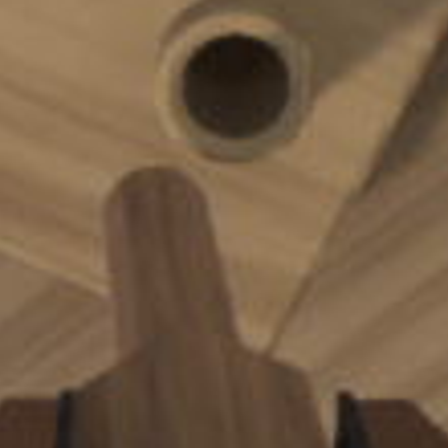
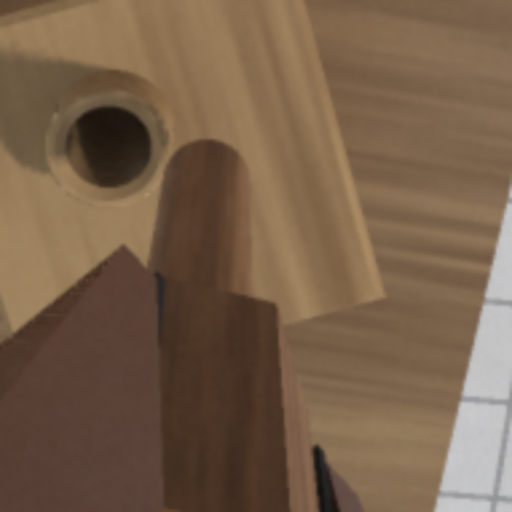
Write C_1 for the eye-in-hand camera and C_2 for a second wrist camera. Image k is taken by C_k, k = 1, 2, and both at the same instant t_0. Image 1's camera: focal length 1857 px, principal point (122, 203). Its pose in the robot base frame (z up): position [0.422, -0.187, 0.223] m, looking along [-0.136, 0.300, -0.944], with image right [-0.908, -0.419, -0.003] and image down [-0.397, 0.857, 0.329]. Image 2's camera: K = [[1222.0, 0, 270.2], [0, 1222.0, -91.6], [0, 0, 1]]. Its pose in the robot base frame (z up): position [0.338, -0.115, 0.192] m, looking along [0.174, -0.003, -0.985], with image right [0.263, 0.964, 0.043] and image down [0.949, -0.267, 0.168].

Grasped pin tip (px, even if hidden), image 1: (155, 212)
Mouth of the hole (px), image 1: (236, 90)
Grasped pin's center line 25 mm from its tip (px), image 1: (171, 311)
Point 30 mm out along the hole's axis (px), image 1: (255, 183)
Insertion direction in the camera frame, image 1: [0.00, -0.33, 0.94]
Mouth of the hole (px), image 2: (107, 150)
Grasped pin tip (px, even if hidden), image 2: (206, 177)
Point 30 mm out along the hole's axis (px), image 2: (83, 252)
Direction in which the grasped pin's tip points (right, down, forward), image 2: [-0.03, -0.13, 0.99]
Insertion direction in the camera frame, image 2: [-0.04, -0.17, 0.98]
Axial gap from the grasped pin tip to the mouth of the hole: 9.7 mm
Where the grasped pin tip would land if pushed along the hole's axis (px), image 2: (207, 149)
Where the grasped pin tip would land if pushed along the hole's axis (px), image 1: (153, 181)

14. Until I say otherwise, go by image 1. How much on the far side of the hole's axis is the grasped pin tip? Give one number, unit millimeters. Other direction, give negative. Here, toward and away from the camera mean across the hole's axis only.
8.8

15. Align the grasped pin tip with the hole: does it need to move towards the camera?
Yes

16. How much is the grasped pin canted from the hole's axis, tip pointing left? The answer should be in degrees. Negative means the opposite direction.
2

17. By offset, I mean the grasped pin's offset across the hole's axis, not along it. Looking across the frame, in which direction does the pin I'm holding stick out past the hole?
To the left.

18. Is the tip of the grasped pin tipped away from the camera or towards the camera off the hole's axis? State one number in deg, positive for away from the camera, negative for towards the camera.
-1

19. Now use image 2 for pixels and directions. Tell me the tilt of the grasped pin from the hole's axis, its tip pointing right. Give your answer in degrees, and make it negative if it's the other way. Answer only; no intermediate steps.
1
